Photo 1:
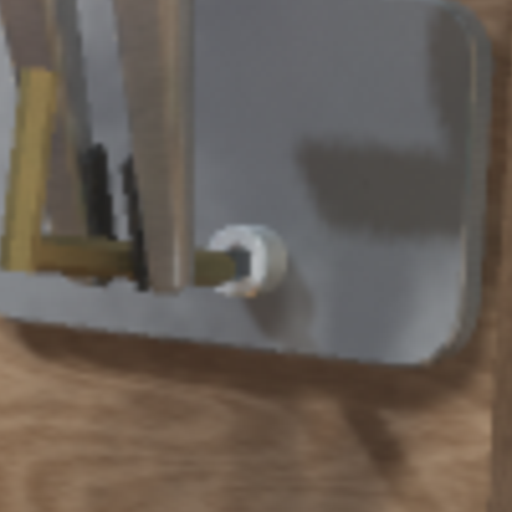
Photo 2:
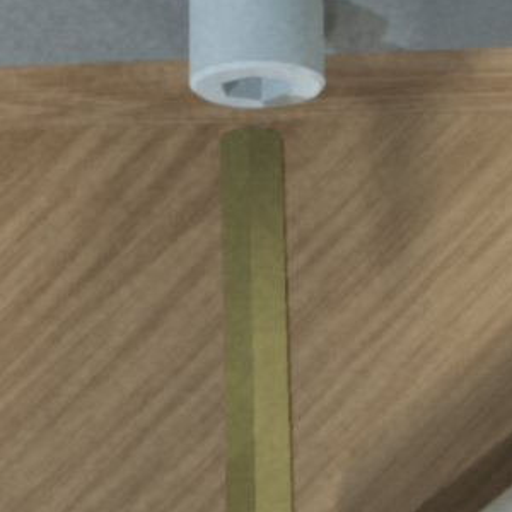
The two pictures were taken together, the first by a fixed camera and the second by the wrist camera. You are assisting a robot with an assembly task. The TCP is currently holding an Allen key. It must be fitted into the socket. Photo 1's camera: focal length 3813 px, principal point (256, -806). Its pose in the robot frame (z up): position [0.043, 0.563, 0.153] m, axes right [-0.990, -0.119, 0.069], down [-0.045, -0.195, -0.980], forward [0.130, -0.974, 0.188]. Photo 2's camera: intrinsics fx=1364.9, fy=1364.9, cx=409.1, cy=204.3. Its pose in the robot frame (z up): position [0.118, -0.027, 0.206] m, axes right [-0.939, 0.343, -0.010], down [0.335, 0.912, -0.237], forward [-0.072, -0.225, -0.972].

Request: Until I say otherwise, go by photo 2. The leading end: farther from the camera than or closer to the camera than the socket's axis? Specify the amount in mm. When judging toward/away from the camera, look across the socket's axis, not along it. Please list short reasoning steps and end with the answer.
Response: Photo 2: leading end at (252, 136), socket at (257, 88)
Photo 1: leading end at (222, 269), socket at (235, 262)
Let g be the gap along the axis, d the offset away from photo 2's camera, and s the offset to the right in photo 2
s ≈ -0.4 mm
In photo 2 it looks 3.9 mm out along the axis: 0.95 g + 0.32 d = 3.9
In photo 1 it looks 0.8 mm across the axis (down is positive): 0.95 d + 0.31 s = 0.8
Solving: g = 3.8 mm, d = 1.0 mm
=> 1.0 mm farther
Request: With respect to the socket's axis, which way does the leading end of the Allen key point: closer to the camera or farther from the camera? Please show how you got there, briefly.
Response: If it were straight, the Allen key would be seen about 73° from end-on
It's seen about 68° from end-on
Its back end leans 73 - 68 = 5° closer to the camera, so its leading end points farther from the camera
=> Farther
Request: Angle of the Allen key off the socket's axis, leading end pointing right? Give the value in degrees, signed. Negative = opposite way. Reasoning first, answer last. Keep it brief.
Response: Leading end at (252, 136)
20 mm back along its center line: (257, 377)
If it were straight, that would be at (254, 380)
The difference has a component of 2.9 px right
At about 12.93 px/mm, that's 2.9 / 12.93 = 0.2 mm
Its back end leans asin(0.2 / 20) = 1° that way, so its leading end points left
=> -1
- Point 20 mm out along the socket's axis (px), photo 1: (181, 268)
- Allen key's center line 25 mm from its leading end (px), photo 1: (157, 263)
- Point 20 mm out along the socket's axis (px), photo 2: (260, 331)
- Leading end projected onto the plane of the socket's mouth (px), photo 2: (252, 92)
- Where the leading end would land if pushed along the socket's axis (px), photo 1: (232, 268)
